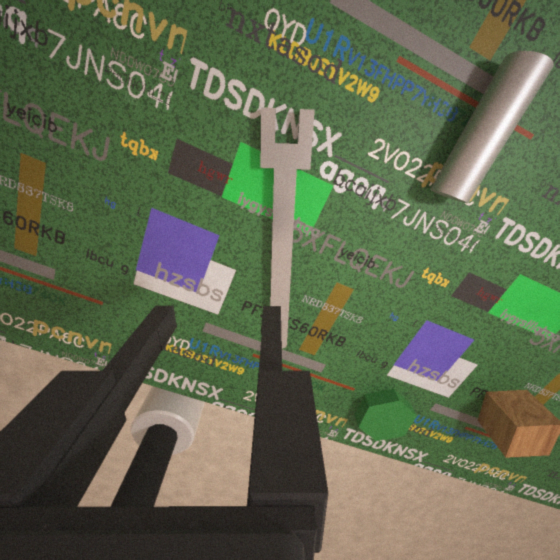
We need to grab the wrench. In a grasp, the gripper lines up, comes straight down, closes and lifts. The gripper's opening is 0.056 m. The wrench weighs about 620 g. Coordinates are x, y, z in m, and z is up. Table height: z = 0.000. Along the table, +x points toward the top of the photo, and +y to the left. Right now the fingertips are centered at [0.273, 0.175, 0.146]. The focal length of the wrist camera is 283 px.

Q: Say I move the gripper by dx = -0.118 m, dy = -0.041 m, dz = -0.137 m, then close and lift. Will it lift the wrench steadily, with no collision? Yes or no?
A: No

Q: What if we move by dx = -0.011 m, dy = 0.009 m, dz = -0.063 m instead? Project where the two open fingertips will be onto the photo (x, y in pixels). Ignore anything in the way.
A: [190, 289] and [256, 289]

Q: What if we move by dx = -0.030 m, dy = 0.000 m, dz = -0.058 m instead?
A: [202, 310] and [267, 311]

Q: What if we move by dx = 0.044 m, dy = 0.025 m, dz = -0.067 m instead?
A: [163, 224] and [234, 225]

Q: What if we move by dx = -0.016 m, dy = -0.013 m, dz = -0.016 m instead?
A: [203, 323] and [282, 323]
